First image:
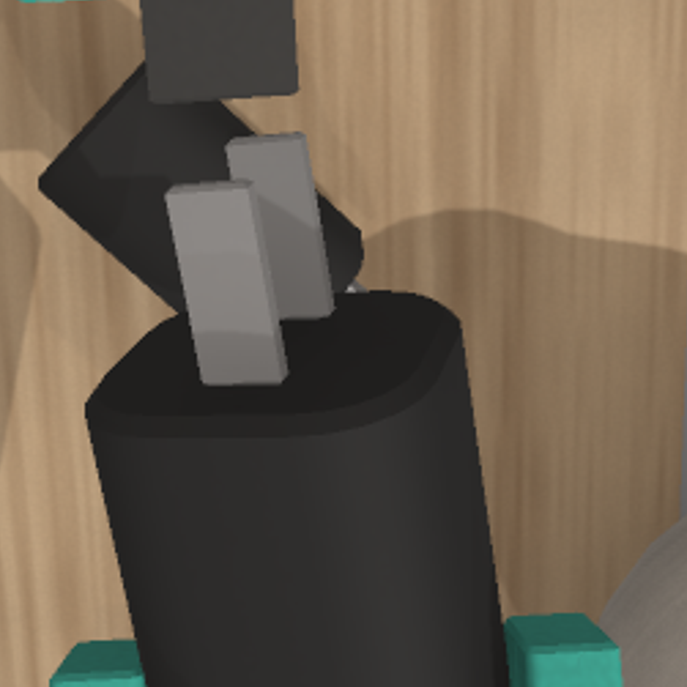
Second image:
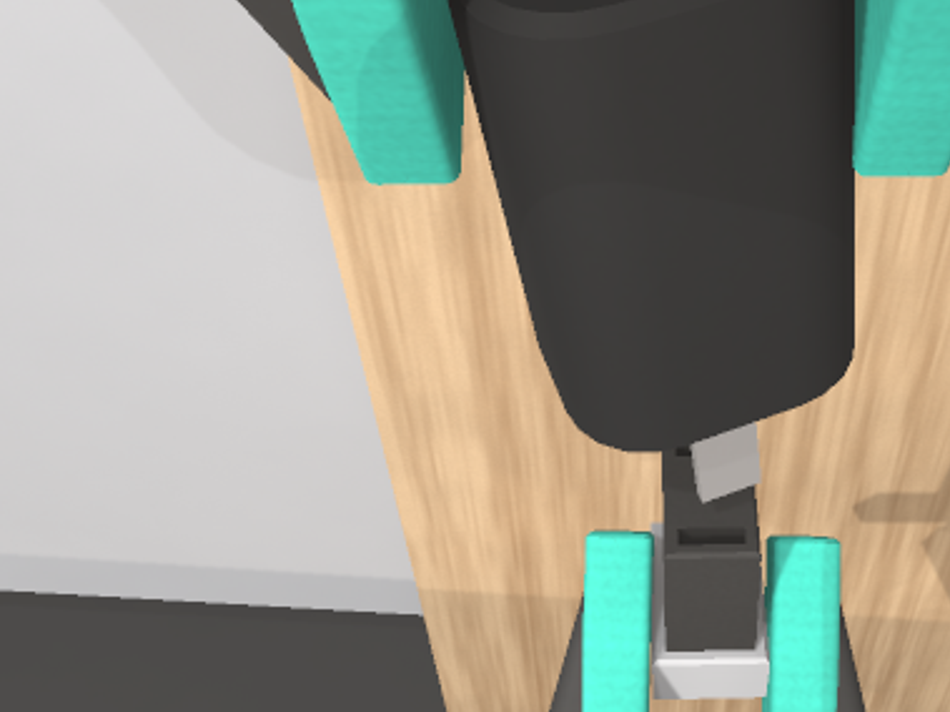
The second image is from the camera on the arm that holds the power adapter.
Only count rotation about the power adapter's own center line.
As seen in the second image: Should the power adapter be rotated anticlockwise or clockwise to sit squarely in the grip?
clockwise
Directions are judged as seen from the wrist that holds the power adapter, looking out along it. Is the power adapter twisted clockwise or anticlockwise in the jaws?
anticlockwise
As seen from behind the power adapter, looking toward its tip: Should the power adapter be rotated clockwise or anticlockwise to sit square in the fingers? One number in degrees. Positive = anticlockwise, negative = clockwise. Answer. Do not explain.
-19
